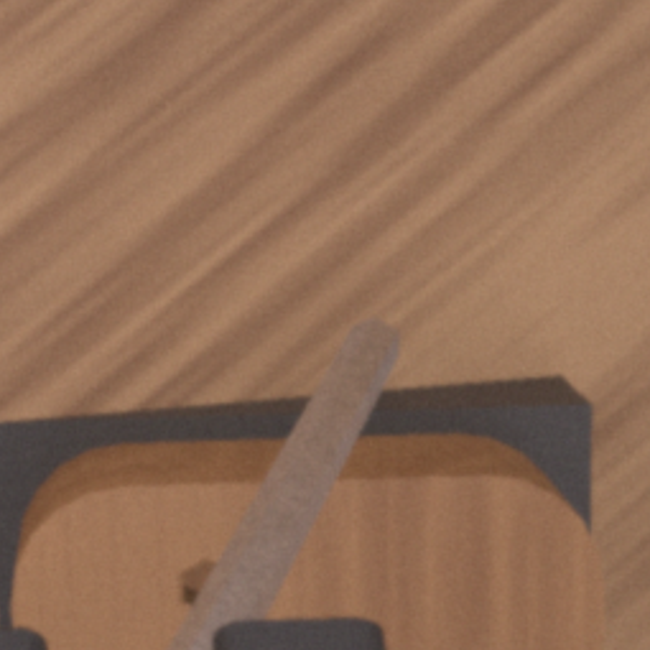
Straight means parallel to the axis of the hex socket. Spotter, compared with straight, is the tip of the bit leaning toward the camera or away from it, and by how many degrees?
Toward the camera, 8°

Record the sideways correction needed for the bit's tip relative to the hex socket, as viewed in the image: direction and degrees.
Left, 25°

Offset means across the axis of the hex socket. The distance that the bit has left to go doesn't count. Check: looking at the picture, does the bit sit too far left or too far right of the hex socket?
Too far right

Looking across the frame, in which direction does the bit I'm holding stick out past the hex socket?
To the right.

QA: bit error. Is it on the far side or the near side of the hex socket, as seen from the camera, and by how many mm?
Near side, 17.0 mm

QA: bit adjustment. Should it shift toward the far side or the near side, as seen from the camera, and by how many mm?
Far side, 17.0 mm

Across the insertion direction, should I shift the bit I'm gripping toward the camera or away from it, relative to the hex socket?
I should shift it away from the camera.
